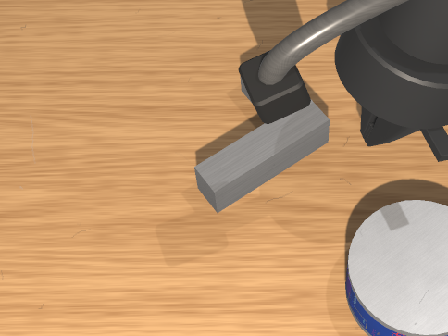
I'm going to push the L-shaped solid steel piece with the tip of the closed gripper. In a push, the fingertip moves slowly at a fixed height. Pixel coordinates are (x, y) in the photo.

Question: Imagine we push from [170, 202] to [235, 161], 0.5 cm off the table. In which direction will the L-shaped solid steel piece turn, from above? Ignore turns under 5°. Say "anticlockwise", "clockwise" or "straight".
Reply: straight
